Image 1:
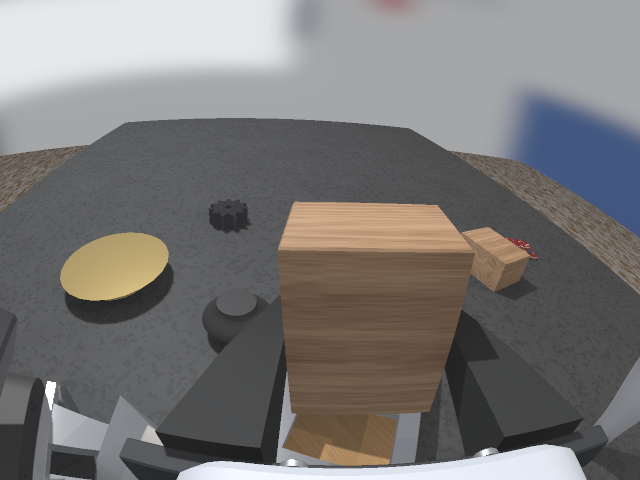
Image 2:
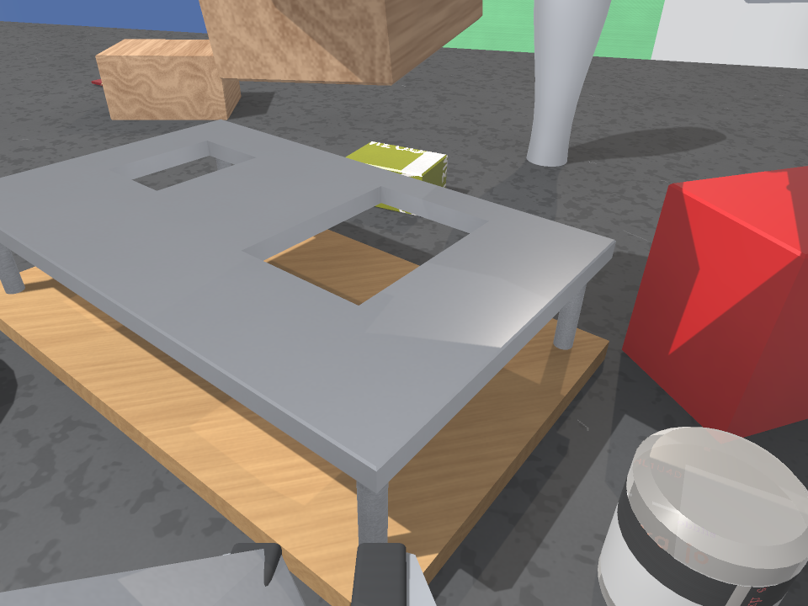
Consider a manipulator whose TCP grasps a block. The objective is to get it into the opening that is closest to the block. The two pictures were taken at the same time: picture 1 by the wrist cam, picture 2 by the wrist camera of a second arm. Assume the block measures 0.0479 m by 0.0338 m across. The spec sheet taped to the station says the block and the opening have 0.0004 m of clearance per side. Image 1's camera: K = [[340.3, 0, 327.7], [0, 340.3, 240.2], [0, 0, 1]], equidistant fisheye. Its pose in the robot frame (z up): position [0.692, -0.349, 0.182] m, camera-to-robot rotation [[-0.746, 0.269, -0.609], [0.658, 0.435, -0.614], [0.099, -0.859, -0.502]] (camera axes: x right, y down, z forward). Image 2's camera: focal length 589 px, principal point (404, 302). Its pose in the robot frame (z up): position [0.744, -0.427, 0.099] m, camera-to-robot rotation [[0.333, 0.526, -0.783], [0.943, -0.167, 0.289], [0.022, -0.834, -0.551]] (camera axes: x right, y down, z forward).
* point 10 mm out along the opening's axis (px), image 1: (347, 422)
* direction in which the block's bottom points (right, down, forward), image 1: [-0.01, 0.90, 0.43]
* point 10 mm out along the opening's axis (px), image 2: (371, 195)
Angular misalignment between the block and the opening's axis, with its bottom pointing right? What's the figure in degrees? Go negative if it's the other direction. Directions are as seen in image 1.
6
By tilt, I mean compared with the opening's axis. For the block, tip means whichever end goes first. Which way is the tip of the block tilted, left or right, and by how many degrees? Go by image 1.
Right, 6 degrees
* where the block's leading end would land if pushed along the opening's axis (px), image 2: (366, 233)
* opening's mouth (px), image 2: (371, 235)
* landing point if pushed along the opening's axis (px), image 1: (344, 429)
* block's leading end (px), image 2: (364, 46)
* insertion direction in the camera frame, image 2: [-0.02, 0.83, 0.55]
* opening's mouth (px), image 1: (344, 432)
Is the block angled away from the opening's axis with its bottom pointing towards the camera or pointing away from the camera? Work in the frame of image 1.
towards
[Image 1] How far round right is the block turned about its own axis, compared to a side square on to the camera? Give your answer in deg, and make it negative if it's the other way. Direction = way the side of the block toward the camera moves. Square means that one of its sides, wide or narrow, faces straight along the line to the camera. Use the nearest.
8
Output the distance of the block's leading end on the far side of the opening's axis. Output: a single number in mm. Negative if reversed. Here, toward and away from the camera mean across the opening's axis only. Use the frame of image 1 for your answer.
1.4
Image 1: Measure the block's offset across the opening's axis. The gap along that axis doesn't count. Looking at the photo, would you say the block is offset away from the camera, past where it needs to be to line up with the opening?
Yes
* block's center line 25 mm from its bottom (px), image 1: (364, 331)
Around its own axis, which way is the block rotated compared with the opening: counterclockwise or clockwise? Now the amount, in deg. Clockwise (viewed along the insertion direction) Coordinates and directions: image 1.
14° counterclockwise
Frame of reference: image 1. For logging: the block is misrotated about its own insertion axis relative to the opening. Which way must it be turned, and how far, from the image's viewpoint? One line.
clockwise 14 degrees
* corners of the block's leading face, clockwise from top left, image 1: (300, 350), (411, 350), (426, 411), (293, 413)
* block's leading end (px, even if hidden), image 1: (359, 380)
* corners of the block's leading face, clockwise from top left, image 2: (225, 80), (346, 20), (479, 18), (391, 85)
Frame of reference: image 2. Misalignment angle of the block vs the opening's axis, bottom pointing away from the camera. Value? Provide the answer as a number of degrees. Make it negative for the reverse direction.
2
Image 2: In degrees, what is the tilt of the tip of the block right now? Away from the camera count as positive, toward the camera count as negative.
+2°
